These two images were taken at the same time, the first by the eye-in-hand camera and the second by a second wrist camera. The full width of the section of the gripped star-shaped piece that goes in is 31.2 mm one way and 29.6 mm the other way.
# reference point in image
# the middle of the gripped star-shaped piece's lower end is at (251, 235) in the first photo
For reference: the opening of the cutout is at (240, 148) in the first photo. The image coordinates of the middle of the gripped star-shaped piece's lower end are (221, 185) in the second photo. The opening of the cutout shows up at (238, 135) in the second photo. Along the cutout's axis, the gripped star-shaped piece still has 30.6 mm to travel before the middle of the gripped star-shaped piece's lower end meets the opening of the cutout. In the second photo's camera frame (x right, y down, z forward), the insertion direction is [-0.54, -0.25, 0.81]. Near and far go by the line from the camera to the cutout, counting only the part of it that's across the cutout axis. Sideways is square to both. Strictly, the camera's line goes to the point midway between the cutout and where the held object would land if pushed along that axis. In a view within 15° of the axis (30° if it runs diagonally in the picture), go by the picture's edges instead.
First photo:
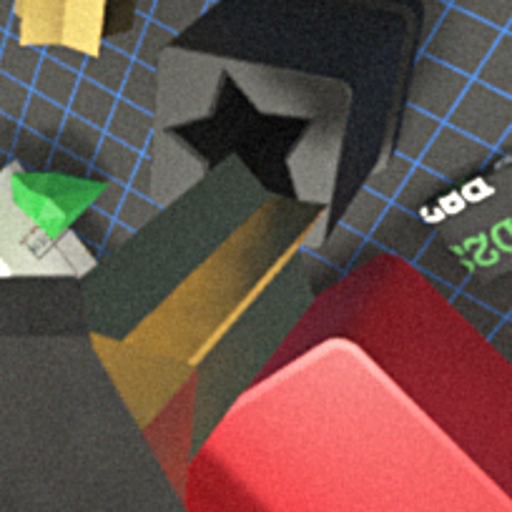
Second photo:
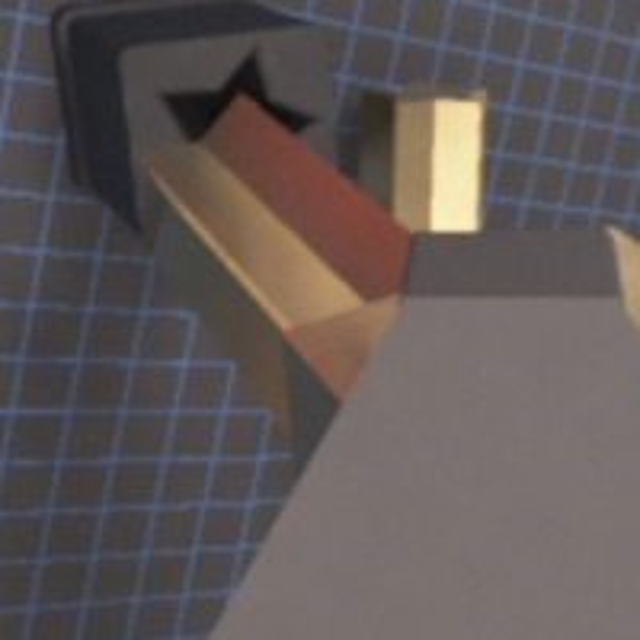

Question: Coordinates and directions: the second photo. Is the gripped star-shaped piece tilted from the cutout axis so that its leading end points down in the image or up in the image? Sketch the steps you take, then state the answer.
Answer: Leading end at (221, 185)
50 mm back along its center line: (352, 318)
If it were straight, that would be at (347, 278)
The difference has a component of 42.3 px down in the image
At about 6.9 px/mm, that's 42.3 / 6.9 = 6.1 mm
Its back end leans asin(6.1 / 50) = 7° that way, so its leading end points up in the image
=> Up
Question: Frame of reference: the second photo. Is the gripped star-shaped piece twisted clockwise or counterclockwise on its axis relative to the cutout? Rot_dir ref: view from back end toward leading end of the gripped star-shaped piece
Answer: Counterclockwise
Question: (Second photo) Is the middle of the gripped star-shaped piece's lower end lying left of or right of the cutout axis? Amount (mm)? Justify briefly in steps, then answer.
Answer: Leading end at (221, 185), cutout at (238, 135)
Gap along the axis ≈ 30.6 mm
Pushed straight in, it lands at (167, 145)
Its miss has a component of 71.9 px left
Scale that way ≈ 5.15 px/mm
Offset = 71.9 / 5.15 = 14.0 mm
=> Left, 14.0 mm
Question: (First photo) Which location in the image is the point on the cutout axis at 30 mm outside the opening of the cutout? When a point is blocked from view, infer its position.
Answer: (183, 212)
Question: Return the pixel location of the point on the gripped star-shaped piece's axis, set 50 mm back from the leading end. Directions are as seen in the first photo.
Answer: (133, 354)
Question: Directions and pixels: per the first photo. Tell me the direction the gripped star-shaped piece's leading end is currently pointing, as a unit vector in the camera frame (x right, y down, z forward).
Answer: [0.54, -0.36, 0.76]
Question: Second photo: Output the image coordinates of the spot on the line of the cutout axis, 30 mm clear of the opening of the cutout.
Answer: (298, 171)
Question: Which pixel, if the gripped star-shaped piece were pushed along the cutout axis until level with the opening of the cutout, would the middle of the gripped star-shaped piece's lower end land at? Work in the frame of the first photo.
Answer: (304, 165)
